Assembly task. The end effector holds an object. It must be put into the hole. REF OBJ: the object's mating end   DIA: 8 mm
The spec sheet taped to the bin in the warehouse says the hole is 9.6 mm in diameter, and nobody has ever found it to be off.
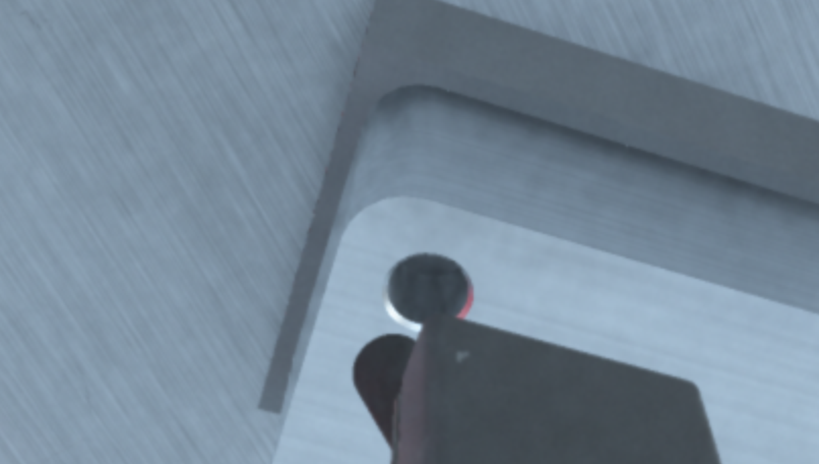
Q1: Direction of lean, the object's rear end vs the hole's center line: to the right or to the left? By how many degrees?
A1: 16 deg right
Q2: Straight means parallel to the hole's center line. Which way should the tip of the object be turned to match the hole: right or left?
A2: Right
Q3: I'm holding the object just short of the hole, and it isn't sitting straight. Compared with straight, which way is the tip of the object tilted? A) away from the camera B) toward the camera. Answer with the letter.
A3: A
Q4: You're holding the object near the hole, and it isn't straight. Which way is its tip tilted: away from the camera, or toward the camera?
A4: away
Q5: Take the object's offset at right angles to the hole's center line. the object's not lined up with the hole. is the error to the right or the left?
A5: to the left
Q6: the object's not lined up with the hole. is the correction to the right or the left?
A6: to the right
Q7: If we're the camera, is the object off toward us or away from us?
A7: toward us
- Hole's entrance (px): [427, 293]
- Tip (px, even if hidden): [389, 368]
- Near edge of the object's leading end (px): [390, 338]
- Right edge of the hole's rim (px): [468, 297]
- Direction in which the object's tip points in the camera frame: [-0.29, -0.33, 0.90]
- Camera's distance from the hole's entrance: 17.5 cm
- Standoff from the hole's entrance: 24.6 mm
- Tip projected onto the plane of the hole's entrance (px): [403, 251]
